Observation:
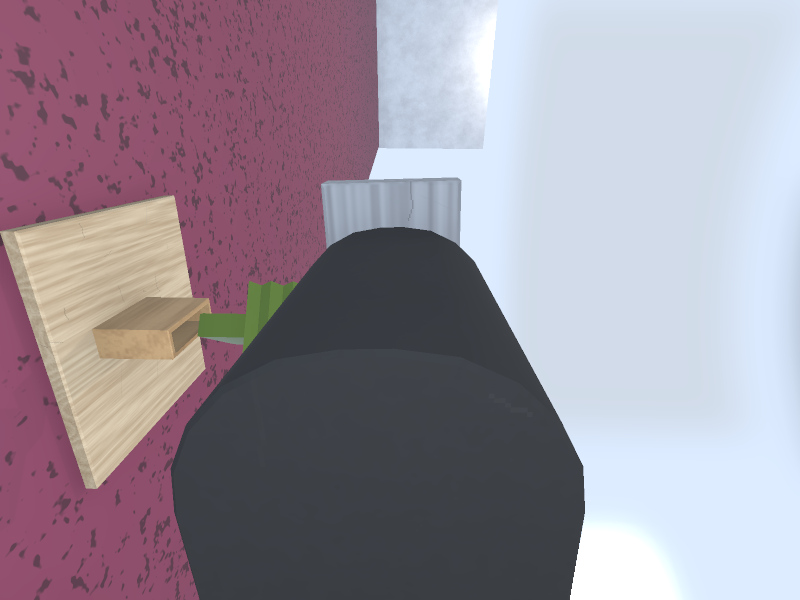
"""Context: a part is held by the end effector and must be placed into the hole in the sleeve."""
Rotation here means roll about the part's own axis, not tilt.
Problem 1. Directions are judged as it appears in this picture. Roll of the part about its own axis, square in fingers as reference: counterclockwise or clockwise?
clockwise

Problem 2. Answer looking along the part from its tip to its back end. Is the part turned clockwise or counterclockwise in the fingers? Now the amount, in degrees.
32 degrees counterclockwise
